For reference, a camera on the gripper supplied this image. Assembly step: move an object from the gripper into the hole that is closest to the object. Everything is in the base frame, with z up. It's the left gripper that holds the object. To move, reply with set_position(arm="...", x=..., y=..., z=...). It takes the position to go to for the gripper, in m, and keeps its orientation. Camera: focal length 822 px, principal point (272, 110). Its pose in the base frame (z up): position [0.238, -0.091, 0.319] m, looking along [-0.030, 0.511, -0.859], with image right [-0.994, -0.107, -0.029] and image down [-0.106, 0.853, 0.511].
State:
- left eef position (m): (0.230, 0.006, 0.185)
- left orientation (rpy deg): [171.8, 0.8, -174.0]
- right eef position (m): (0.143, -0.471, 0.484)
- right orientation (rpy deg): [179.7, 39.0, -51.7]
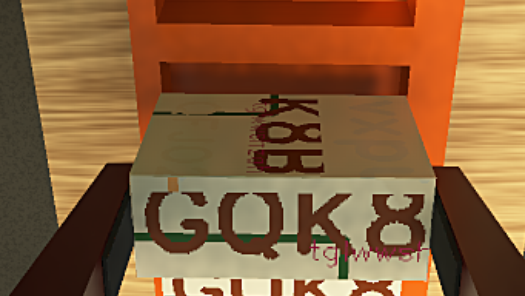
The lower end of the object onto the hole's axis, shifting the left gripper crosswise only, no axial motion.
set_position(arm="left", x=0.230, y=0.004, z=0.185)
